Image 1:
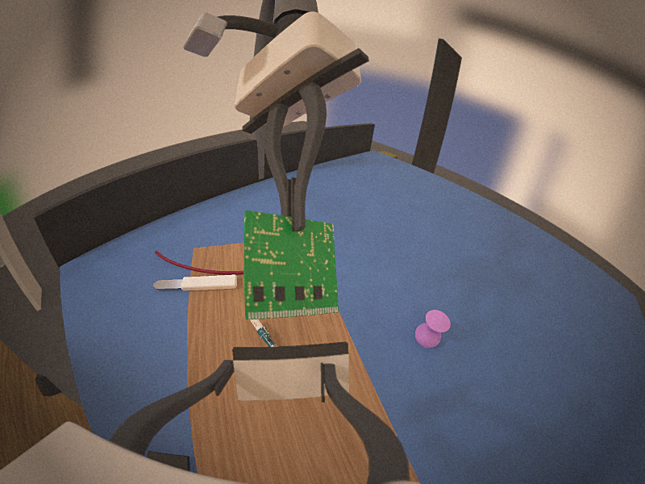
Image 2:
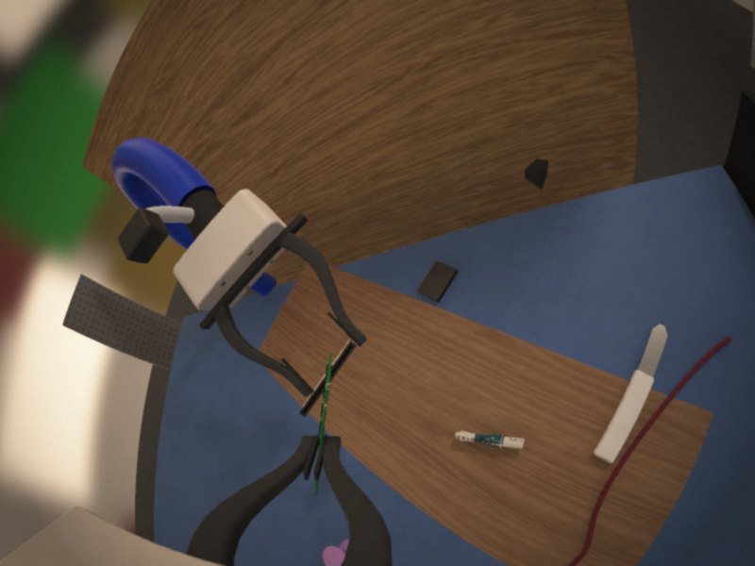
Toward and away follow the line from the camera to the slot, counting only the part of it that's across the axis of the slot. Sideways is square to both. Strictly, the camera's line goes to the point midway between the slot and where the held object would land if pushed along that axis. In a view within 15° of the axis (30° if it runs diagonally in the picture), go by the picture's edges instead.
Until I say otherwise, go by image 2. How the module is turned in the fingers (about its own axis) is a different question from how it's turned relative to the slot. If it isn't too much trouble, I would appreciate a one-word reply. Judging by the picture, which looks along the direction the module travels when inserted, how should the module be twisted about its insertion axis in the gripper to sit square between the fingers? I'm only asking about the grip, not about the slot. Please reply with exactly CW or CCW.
CCW
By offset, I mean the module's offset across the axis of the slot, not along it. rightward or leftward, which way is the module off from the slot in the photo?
rightward
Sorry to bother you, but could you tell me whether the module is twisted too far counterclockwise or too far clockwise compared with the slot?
Counterclockwise
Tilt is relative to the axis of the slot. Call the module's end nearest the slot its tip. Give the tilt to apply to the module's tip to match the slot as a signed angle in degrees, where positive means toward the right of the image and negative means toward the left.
+6°
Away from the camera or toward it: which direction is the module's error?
Away from the camera.
